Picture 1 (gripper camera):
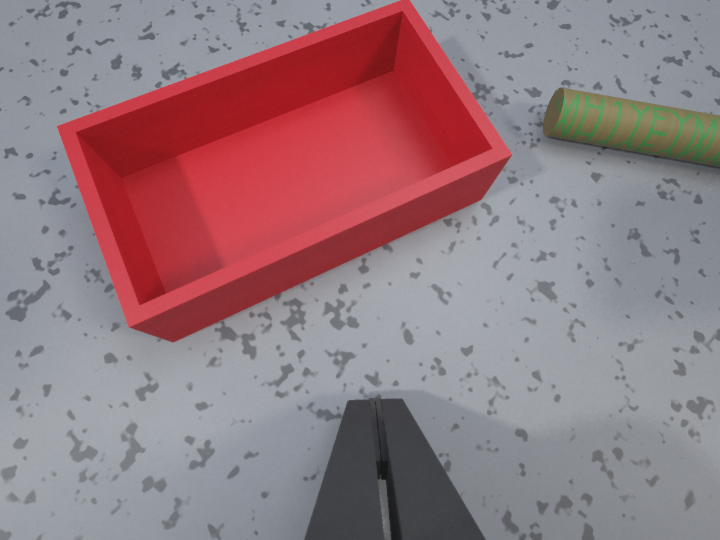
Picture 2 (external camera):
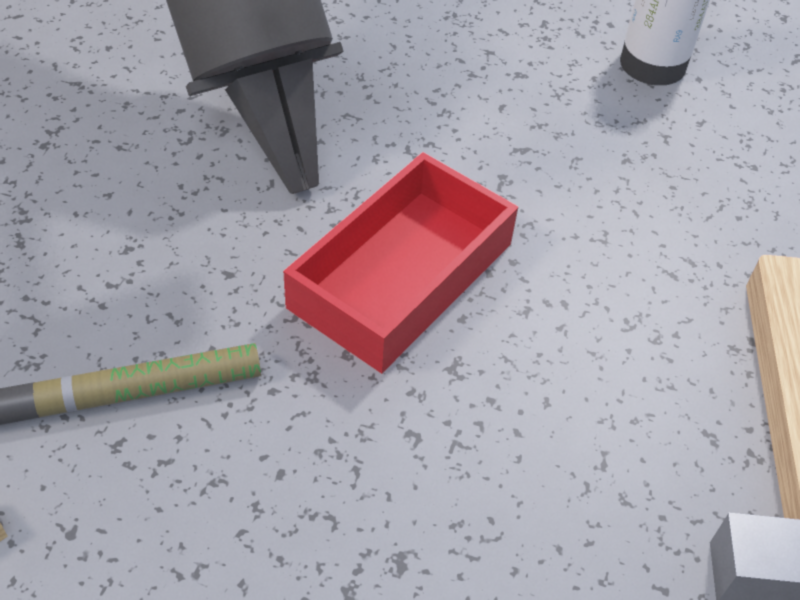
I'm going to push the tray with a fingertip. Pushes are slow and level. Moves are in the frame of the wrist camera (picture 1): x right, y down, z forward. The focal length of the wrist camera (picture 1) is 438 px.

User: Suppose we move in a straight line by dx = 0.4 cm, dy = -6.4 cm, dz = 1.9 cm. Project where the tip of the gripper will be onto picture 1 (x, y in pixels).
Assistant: [385, 192]

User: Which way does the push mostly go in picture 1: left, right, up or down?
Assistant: up

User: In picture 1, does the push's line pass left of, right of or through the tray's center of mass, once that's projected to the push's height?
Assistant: Right of it

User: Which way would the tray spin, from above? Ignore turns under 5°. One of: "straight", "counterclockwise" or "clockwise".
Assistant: counterclockwise

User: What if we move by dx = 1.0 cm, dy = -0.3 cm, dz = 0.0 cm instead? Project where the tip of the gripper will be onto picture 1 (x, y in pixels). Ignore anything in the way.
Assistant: [411, 396]
